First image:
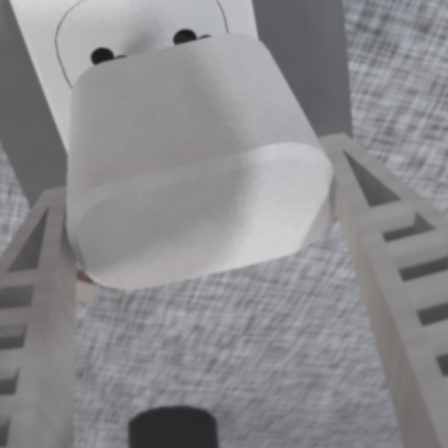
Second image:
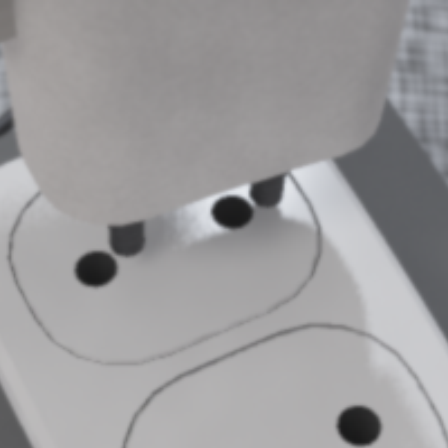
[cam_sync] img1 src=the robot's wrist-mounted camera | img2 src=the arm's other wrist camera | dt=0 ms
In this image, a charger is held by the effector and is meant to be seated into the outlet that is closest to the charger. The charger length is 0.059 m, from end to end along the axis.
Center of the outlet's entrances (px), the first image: (143, 48)
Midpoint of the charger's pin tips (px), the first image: (163, 52)
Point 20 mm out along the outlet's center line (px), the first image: (146, 99)
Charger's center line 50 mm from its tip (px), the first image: (197, 192)
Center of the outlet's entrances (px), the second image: (164, 239)
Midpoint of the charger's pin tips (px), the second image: (197, 220)
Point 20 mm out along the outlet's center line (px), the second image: (159, 152)
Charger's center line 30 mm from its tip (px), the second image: (204, 57)
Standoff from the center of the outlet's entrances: 3 mm
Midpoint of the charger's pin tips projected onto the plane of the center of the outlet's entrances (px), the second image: (197, 230)
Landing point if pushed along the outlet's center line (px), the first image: (163, 46)

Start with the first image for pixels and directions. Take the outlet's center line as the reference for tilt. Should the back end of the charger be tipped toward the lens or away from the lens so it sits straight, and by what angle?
Away from the lens, 4°

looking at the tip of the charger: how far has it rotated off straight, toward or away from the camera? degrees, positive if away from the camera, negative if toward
+4°

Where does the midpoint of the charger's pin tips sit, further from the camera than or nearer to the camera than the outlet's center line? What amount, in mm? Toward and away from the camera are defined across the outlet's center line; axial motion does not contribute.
0 mm

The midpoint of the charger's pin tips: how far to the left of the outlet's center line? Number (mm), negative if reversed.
-4

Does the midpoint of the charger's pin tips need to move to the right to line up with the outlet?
No

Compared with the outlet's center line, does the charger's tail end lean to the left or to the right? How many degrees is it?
Right, 3°

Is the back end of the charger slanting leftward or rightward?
It slants rightward.
